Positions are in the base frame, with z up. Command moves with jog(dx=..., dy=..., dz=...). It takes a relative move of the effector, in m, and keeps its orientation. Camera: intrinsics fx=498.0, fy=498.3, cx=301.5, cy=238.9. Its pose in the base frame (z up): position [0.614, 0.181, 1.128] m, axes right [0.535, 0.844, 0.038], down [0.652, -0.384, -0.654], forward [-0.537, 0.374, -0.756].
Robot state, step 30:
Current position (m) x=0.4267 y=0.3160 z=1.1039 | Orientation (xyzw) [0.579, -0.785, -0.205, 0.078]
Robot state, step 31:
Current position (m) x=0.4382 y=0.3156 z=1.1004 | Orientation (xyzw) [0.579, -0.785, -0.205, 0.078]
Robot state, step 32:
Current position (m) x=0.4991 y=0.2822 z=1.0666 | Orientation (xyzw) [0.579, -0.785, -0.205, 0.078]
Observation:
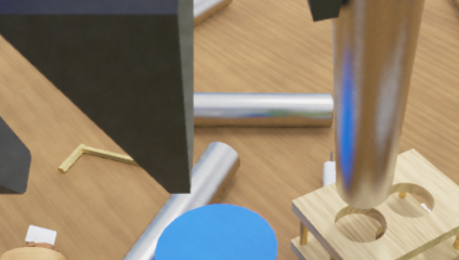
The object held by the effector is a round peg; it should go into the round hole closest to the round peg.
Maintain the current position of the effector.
jog(dx=0.0000, dy=0.0000, dz=0.0000)
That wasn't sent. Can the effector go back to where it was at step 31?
jog(dx=-0.0609, dy=0.0334, dz=0.0338)
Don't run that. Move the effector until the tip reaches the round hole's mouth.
jog(dx=0.0016, dy=0.0012, dz=-0.0264)
